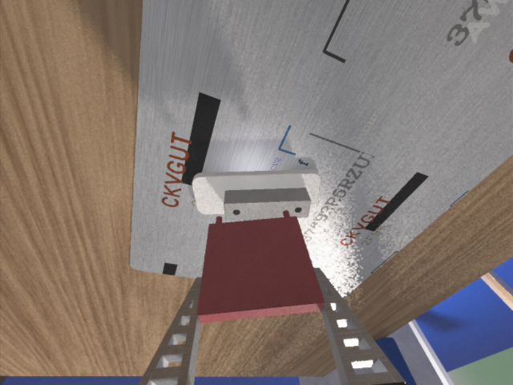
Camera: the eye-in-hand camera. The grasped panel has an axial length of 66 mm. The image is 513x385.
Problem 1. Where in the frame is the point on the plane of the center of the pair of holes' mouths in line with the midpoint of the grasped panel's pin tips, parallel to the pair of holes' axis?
(252, 206)

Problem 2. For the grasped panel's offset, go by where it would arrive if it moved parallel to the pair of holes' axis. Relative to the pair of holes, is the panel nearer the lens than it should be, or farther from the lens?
Nearer

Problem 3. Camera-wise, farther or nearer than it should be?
Nearer

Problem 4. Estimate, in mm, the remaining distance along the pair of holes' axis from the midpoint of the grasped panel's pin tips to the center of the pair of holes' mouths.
8.9 mm

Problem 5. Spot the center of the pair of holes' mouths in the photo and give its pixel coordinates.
(267, 211)

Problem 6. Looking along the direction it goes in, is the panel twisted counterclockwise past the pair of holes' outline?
Yes.

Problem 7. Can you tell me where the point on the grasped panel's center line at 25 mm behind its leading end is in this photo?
(255, 242)

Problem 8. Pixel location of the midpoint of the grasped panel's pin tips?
(252, 214)

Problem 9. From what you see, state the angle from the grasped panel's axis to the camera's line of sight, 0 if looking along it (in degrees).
43°
